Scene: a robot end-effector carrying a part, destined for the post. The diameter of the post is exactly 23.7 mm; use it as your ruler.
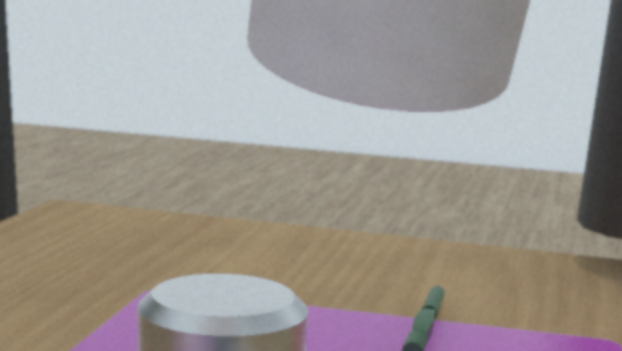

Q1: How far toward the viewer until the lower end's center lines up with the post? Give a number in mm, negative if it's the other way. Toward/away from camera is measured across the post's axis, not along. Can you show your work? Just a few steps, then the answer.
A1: Lower end at [378, 58], post at [223, 293]
Gap along the axis ≈ 31.8 mm
Pushed straight on, it lands at [361, 298]
Its miss has a component of 1.6 px away from the viewer
Scale that way ≈ 2.13 px/mm
Offset = 1.6 / 2.13 = 0.8 mm
=> 0.8
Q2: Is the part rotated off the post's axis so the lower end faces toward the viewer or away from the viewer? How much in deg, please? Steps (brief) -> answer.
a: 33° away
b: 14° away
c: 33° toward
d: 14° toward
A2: If it were straight, the part would be seen about 85° from end-on
It's seen about 71° from end-on
Its rear end leans 85 - 71 = 14° toward the viewer, so its lower end points away from the viewer
=> b
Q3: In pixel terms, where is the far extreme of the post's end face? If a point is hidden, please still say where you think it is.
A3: [228, 274]
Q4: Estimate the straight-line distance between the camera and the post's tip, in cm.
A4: 15.4 cm
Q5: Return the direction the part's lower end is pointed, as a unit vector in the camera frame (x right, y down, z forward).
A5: [-0.13, 0.77, 0.62]
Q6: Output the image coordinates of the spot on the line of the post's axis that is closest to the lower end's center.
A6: [227, 51]
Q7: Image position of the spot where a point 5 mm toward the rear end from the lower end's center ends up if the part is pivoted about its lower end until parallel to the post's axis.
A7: [381, 16]
